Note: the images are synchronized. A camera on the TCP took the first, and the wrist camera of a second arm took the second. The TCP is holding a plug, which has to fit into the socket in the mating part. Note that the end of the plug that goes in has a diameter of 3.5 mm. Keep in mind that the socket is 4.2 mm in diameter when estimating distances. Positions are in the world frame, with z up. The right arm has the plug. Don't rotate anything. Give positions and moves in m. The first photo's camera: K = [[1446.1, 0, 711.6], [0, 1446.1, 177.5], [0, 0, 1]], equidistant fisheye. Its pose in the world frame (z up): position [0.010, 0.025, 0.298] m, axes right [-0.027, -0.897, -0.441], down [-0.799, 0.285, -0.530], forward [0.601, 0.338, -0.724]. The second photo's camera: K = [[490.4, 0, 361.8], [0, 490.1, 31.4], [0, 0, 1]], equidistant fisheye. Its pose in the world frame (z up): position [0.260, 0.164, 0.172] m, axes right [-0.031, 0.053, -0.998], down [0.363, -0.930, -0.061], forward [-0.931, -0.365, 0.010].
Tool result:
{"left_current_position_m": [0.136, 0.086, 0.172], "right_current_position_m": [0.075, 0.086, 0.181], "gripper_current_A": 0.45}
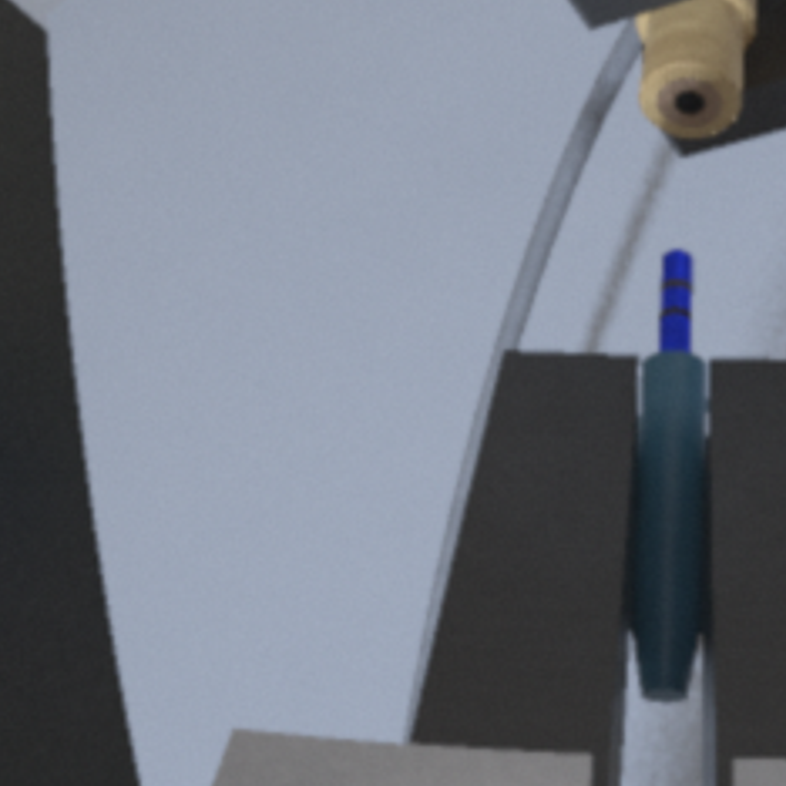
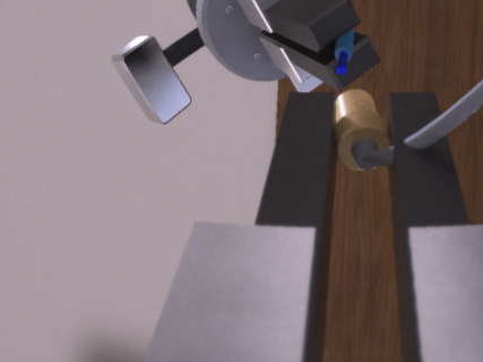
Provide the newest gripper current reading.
0.45 A
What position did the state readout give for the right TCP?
[0.075, 0.086, 0.181]
